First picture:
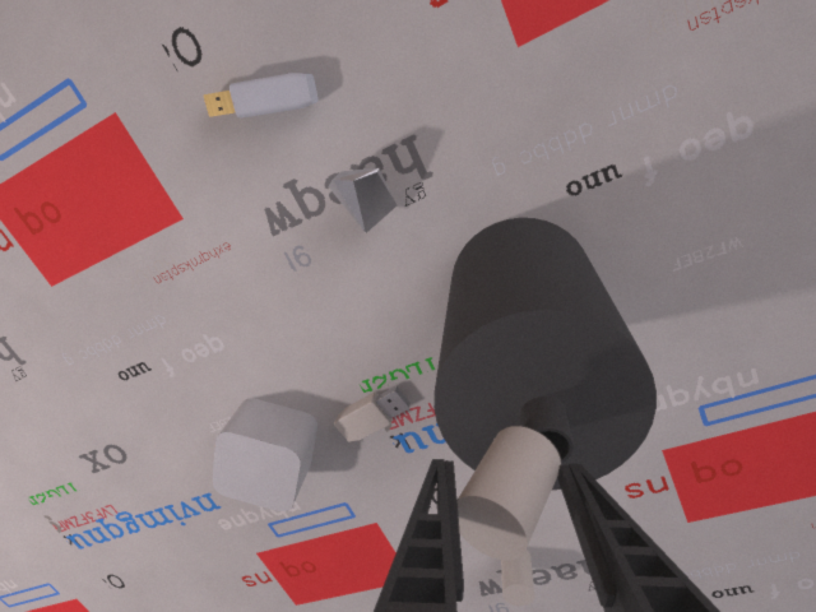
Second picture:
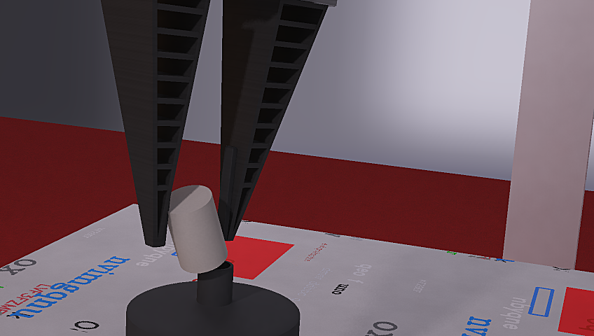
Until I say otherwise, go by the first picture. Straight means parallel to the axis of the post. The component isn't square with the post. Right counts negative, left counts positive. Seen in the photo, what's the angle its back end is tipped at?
23°
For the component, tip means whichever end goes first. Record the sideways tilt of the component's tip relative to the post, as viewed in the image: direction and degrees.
Right, 23°
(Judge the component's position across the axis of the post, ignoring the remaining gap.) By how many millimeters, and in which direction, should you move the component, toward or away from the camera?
1.2 mm away from the camera
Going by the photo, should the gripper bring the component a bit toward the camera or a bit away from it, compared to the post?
A bit away from the camera, 1.2 mm.
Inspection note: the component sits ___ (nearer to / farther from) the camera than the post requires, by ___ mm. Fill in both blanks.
Nearer to, 1.2 mm
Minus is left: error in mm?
-5.2 mm
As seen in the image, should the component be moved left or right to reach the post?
Right
